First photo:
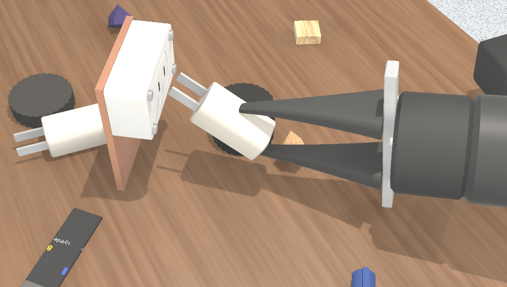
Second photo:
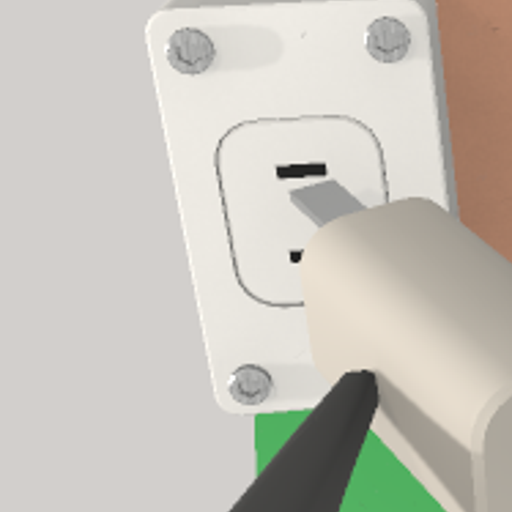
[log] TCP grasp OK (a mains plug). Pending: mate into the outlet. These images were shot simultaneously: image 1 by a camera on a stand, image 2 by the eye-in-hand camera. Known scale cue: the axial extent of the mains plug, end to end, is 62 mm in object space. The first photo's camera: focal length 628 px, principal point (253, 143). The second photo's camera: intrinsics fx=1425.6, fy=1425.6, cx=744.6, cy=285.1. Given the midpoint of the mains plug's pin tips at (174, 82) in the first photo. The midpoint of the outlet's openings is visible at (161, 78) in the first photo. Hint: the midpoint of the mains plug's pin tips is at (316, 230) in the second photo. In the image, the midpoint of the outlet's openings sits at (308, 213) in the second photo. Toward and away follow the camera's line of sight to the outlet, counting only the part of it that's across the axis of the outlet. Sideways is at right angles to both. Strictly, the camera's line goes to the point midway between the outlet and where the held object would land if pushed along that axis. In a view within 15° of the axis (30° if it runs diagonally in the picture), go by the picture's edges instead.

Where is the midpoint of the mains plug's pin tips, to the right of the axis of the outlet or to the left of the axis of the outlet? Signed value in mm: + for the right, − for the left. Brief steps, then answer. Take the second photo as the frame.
Tip at (316, 230), outlet at (308, 213)
Gap along the axis ≈ 6.9 mm
Pushed straight in, it lands at (322, 212)
Its miss has a component of 13.2 px to the right
Scale that way ≈ 7.42 px/mm
Offset = 13.2 / 7.42 = 1.8 mm
Answer: +1.8

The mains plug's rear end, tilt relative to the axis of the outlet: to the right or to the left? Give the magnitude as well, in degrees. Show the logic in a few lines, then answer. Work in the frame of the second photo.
Tip at (316, 230)
50 mm back along its center line: (504, 406)
If it were straight, that would be at (260, 400)
The difference has a component of 236.5 px to the right
At about 9.34 px/mm, that's 236.5 / 9.34 = 25.3 mm
Its rear end leans asin(25.3 / 50) = 30° that way, so its tip points to the left
Answer: Right, 30 deg

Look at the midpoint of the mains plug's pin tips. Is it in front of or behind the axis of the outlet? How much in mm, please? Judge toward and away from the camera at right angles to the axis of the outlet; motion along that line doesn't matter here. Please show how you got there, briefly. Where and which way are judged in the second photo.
The second photo: tip at (316, 230), outlet at (308, 213)
The first photo: tip at (174, 82), outlet at (161, 78)
Let g be the gap along the axis, d the offset away from the second photo's camera, and s the offset to the right in the second photo
s ≈ 1.8 mm
In the second photo it looks 1.8 mm out along the axis: 0.37 g + 0.93 d - 0.01 s = 1.8
In the first photo it looks 7.0 mm out along the axis: 0.98 g - 0.21 d + 0.07 s = 7.0
Solving: g = 6.8 mm, d = -0.8 mm
Answer: In front, 0.8 mm

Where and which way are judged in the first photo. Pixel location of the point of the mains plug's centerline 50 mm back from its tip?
(246, 130)

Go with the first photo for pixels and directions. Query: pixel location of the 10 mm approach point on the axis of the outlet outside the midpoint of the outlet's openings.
(179, 80)

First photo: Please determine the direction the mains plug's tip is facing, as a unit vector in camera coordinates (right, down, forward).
[-0.82, -0.53, -0.22]

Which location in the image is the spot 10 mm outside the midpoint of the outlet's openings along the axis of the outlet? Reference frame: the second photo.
(299, 239)

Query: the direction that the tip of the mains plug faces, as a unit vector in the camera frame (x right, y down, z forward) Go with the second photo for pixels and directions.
[-0.62, -0.43, 0.66]

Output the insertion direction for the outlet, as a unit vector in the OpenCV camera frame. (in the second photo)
[-0.16, -0.39, 0.91]

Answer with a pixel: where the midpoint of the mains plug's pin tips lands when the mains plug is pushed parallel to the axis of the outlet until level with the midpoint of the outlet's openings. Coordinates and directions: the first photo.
(162, 81)

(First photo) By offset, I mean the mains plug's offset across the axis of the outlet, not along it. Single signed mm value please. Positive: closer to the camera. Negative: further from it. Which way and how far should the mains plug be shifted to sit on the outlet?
1.3

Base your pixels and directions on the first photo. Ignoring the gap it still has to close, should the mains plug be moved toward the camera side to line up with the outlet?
Yes
